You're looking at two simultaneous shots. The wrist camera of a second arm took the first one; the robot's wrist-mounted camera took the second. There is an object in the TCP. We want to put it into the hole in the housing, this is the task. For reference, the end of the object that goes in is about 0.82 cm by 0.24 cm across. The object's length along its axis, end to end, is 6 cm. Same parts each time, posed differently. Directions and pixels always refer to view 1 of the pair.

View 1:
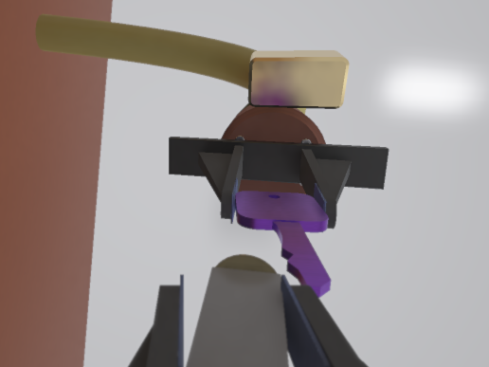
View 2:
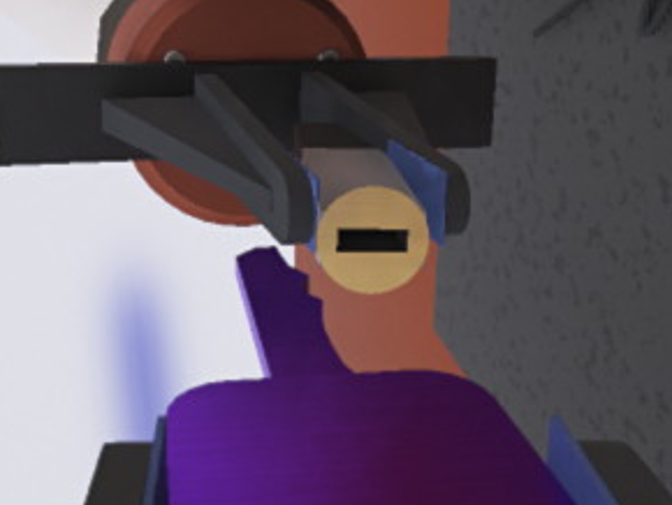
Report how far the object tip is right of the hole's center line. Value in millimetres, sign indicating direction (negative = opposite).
13.2

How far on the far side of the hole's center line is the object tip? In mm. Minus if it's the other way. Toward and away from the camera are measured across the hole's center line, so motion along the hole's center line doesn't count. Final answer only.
2.7

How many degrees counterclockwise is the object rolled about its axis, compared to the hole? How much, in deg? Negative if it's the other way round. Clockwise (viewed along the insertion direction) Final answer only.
0.9

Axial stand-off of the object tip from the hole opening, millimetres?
2.9 mm

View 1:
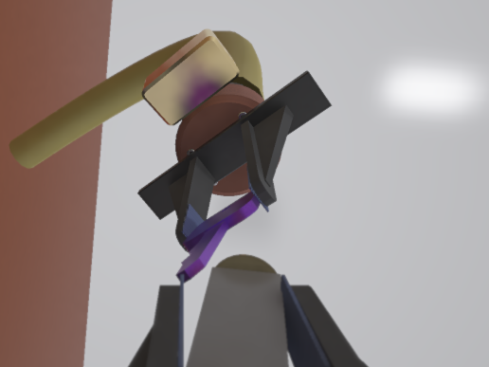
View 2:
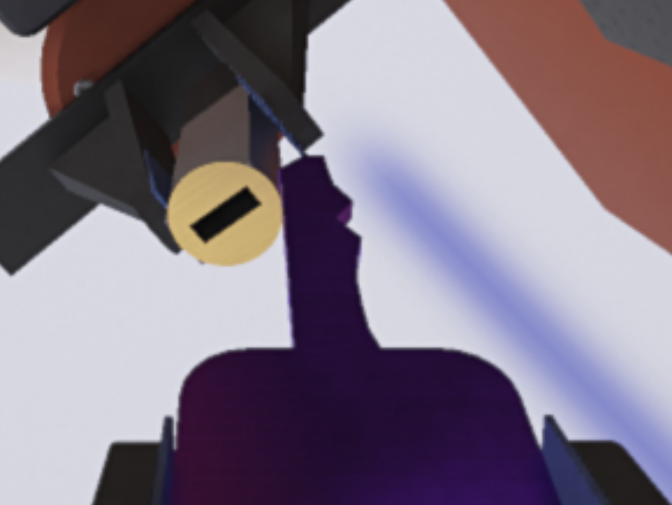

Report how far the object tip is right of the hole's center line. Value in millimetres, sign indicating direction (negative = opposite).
-12.6

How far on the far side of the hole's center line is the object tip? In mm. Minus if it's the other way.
2.9

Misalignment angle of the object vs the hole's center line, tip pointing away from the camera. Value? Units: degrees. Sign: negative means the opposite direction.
-5.4

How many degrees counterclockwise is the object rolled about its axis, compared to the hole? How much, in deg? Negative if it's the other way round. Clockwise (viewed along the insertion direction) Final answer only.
-37.3

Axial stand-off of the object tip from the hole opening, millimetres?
1.8 mm
